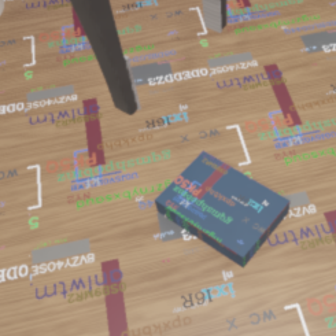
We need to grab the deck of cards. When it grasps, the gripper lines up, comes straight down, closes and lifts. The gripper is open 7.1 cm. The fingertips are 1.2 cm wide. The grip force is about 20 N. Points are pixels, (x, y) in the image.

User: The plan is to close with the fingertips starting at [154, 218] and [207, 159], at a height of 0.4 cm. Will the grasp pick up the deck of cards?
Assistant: Yes
